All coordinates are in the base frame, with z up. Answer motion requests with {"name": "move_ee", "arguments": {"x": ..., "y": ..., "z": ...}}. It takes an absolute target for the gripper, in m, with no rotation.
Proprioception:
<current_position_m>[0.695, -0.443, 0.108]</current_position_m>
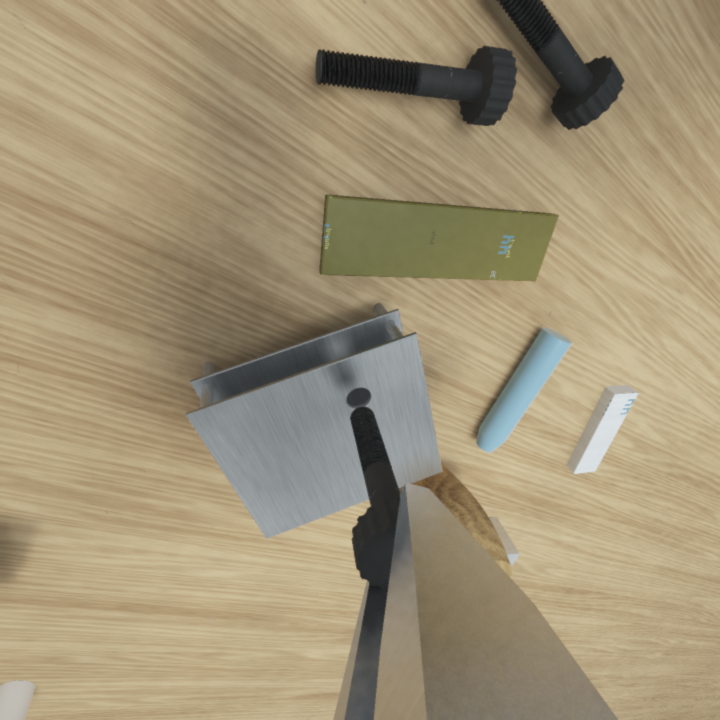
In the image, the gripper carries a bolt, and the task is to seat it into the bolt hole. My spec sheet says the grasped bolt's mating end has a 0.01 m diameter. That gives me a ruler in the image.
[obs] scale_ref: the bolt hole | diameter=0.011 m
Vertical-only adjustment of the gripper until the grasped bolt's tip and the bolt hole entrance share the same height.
{"name": "move_ee", "arguments": {"x": 0.695, "y": -0.443, "z": 0.096}}
